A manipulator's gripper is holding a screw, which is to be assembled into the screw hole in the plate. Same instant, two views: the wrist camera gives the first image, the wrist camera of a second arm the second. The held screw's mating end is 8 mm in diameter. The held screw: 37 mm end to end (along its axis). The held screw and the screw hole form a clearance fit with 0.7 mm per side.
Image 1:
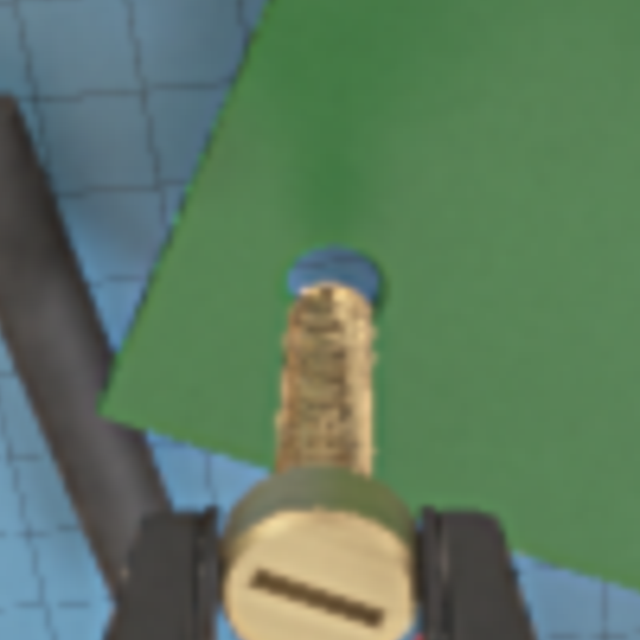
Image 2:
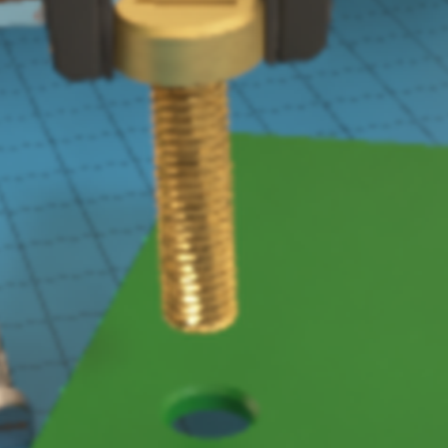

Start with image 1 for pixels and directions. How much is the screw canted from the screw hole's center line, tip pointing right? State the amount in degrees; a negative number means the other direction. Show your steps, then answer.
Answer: Tip at (330, 318)
30 mm back along its center line: (321, 532)
If it were straight, that would be at (326, 531)
The difference has a component of 5.5 px left
At about 12.95 px/mm, that's 5.5 / 12.95 = 0.4 mm
Its rear end leans asin(0.4 / 30) = 1° that way, so its tip points right
Answer: 1
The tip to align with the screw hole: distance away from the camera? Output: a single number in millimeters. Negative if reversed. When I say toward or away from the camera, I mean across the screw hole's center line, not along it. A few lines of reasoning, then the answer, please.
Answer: Image 1: tip at (330, 318), screw hole at (333, 291)
Image 2: tip at (199, 316), screw hole at (209, 410)
Let g be the gap along the axis, d the offset away from image 1's camera, and s the offset to the right in image 1
s ≈ -0.3 mm
In image 1 it looks 2.4 mm out along the axis: 0.53 g + 0.85 d = 2.4
In image 2 it looks 10.4 mm out along the axis: 0.83 g - 0.55 d + 0.07 s = 10.4
Solving: g = 10.2 mm, d = -3.5 mm
Answer: 3.5
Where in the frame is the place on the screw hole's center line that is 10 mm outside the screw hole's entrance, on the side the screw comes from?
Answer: (332, 348)
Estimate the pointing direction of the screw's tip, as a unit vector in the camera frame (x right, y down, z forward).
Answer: [0.03, -0.45, 0.89]
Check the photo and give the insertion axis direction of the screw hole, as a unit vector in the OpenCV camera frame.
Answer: [0.01, -0.45, 0.89]
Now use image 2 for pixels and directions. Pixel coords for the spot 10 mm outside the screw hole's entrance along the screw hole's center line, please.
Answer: (207, 334)
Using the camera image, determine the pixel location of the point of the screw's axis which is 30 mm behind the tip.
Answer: (188, 68)
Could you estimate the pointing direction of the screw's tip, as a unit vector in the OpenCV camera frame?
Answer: [0.15, 0.88, 0.45]
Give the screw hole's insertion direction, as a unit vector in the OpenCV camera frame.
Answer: [0.14, 0.88, 0.45]
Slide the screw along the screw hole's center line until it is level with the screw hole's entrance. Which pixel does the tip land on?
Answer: (201, 393)
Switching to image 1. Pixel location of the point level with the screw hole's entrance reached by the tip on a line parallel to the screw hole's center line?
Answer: (330, 260)
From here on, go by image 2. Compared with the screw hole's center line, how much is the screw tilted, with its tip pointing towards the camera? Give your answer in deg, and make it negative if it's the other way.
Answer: 0
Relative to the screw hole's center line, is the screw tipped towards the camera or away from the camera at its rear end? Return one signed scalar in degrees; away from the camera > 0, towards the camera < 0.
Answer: 0
